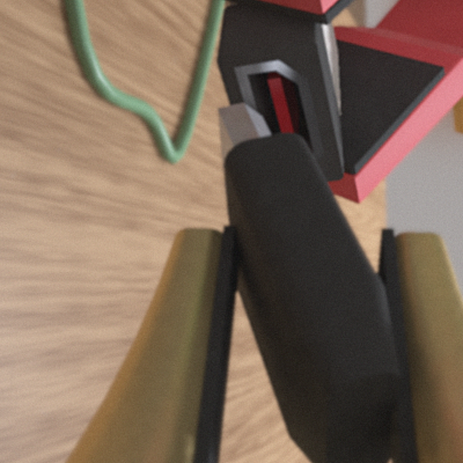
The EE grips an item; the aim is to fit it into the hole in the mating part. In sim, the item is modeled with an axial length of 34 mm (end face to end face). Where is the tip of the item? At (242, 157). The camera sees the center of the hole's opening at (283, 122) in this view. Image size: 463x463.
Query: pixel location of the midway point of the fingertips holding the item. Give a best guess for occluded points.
(307, 249)
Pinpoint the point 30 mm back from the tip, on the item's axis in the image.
(343, 390)
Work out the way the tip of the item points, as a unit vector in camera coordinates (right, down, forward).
[-0.27, -0.61, 0.74]
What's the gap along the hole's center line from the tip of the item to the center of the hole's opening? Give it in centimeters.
0.88 cm
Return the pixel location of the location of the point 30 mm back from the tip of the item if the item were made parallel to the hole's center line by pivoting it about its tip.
(219, 417)
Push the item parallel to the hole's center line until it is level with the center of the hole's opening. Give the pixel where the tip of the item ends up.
(247, 105)
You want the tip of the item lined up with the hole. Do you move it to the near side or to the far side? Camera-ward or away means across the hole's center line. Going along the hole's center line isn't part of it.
far side
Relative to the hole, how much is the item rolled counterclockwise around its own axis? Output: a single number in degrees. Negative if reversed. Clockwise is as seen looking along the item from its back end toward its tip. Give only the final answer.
-10.7
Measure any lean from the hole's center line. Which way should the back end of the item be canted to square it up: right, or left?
It should be canted left.
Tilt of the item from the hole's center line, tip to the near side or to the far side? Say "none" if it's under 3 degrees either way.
far side
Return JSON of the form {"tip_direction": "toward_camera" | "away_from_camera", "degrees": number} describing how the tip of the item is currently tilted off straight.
{"tip_direction": "away_from_camera", "degrees": 4.5}
